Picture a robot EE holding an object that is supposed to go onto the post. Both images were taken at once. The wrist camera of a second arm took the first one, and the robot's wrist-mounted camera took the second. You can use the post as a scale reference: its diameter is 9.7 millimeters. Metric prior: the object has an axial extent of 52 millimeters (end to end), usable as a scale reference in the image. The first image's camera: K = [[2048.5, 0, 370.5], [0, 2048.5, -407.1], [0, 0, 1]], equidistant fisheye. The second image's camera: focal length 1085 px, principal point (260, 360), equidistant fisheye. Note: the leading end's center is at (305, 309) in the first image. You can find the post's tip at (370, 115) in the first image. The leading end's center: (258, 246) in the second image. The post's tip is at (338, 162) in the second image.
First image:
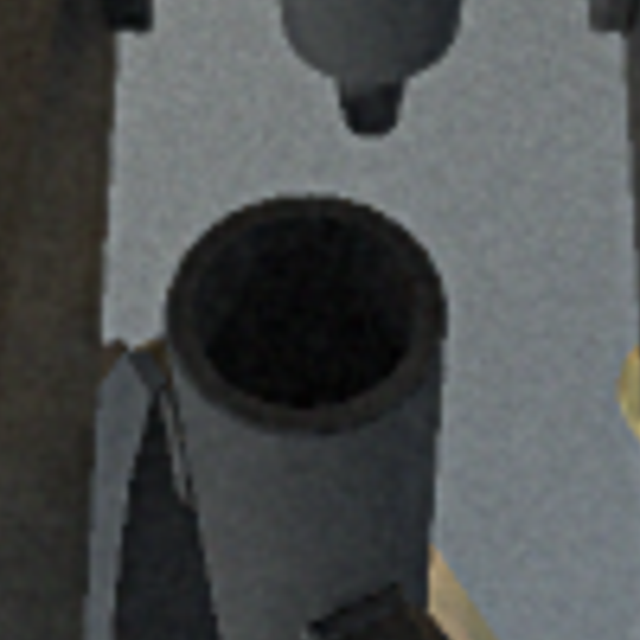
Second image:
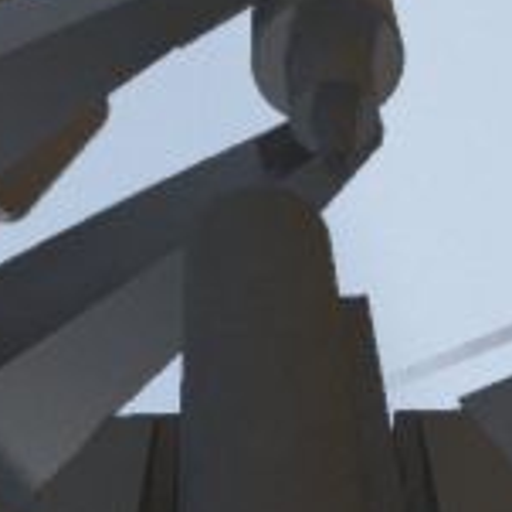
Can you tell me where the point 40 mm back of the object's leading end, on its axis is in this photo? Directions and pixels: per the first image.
(321, 592)

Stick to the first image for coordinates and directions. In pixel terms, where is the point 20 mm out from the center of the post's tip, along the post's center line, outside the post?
(370, 314)

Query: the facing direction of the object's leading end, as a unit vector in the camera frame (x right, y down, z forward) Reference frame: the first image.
[0.00, -0.75, -0.66]

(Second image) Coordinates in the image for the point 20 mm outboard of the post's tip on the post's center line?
(350, 298)

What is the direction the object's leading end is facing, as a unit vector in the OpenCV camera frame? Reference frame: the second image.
[-0.03, -0.65, 0.76]

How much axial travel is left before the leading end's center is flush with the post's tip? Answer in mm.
2.0 mm

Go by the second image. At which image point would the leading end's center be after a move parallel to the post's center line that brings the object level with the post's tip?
(258, 234)

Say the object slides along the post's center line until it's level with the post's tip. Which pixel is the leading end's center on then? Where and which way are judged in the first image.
(304, 288)

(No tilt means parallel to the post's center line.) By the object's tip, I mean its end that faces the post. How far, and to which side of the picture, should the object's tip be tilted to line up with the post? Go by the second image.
2° to the right

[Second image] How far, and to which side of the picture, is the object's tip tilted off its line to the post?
2° to the left

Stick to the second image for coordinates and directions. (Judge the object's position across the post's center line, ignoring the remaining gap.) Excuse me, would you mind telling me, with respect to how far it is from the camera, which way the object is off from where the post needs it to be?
Too far from the camera

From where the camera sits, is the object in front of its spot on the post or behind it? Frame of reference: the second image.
behind

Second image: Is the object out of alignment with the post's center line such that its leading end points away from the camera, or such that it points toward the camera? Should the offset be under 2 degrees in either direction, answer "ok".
ok

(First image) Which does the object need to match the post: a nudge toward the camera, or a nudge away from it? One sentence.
It needs a nudge away from the camera.

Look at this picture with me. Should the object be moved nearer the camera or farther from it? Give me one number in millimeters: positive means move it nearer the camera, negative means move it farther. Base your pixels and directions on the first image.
-10.5 mm
